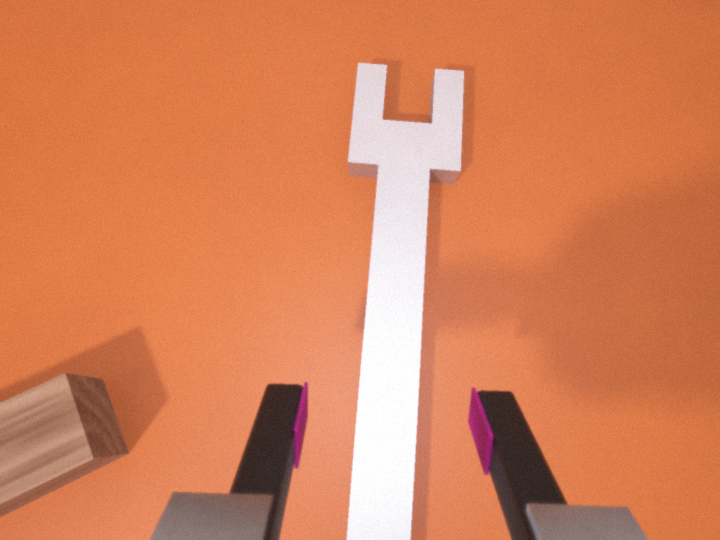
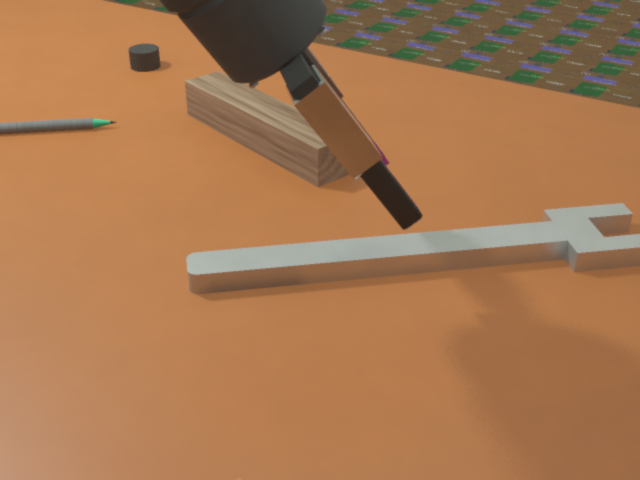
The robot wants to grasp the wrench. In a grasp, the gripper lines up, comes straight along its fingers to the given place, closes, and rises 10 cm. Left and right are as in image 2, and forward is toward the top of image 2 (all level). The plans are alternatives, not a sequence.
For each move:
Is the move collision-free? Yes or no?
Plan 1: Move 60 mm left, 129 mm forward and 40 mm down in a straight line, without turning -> No
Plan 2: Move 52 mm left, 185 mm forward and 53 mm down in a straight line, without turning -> No
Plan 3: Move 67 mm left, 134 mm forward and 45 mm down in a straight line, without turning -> No
